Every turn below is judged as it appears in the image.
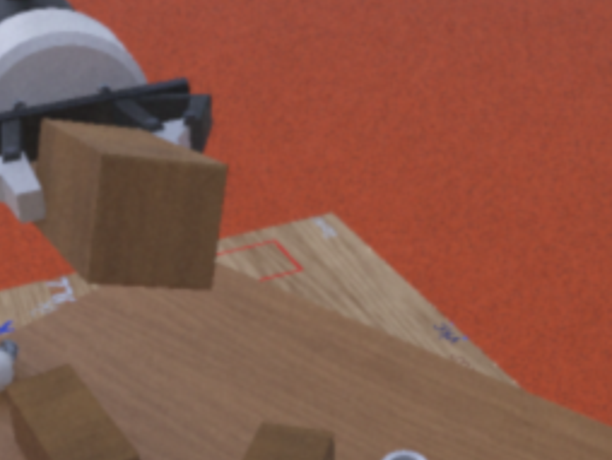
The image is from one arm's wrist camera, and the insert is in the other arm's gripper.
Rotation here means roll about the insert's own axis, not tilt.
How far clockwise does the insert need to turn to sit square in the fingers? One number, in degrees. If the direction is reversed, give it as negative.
-17

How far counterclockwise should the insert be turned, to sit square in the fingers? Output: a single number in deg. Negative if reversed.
+17

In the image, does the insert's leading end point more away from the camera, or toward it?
Toward
